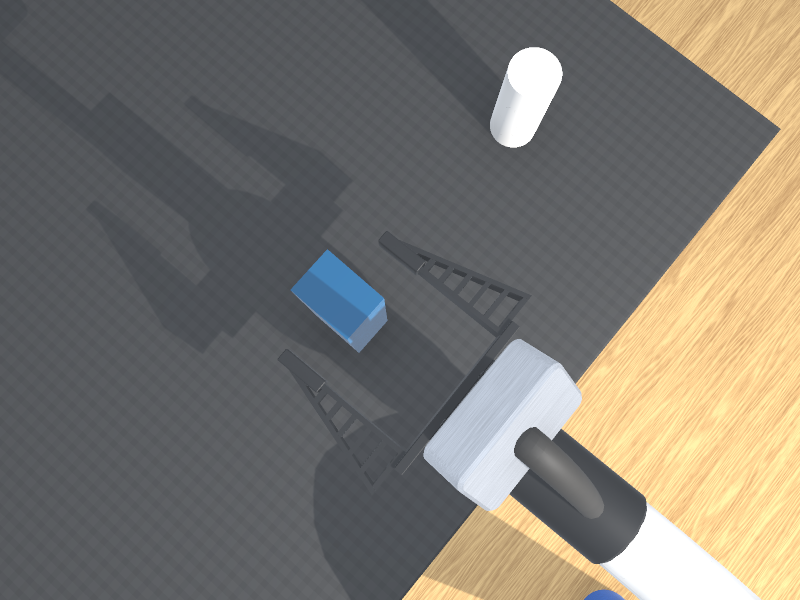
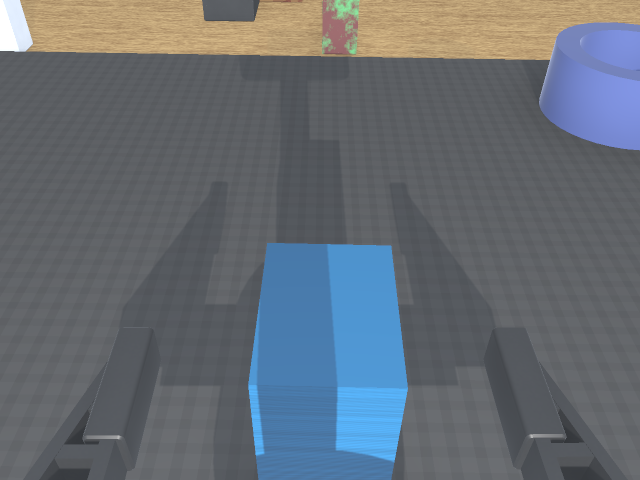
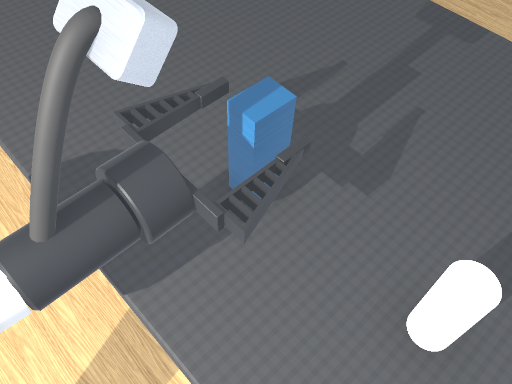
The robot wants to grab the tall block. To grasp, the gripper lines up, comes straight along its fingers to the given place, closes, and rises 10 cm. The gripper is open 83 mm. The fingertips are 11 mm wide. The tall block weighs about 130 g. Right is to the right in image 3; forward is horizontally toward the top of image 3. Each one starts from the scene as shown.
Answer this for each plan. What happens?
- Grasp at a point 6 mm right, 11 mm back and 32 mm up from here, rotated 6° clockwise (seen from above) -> The fingers miss it, and close on air.
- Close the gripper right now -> It's held firmly, and lifts cleanly.
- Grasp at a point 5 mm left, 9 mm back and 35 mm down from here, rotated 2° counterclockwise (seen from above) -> It's held firmly, and lifts cleanly.
